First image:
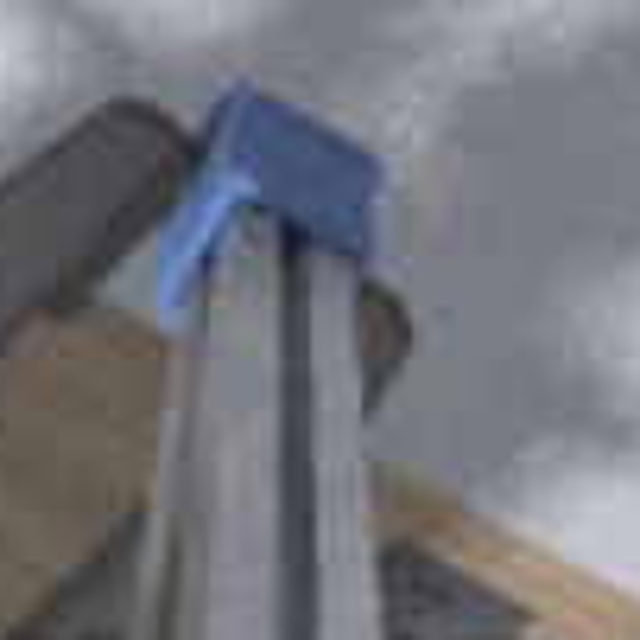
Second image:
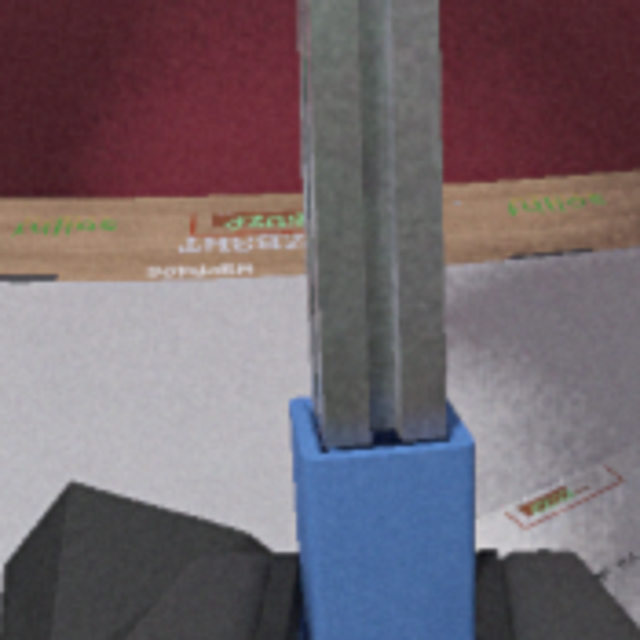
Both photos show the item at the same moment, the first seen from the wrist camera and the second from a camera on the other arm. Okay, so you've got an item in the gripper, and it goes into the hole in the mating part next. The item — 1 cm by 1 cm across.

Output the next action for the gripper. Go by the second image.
It's lined up and straight, so push it straight in.

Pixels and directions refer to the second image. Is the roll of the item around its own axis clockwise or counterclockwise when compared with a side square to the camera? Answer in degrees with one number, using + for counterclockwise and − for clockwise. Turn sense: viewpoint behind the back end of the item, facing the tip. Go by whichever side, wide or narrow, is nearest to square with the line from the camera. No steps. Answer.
8.6
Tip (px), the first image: (263, 281)
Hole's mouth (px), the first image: (263, 280)
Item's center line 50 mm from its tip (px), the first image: (253, 579)
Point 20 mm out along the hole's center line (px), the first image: (260, 377)
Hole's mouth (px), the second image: (377, 421)
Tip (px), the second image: (376, 419)
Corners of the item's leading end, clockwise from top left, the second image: (311, 402), (422, 394), (446, 436), (325, 447)
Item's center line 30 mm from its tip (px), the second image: (366, 74)
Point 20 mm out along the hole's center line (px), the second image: (370, 196)
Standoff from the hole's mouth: 0.2 mm
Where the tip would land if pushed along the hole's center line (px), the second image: (376, 421)
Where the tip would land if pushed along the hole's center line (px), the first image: (263, 280)
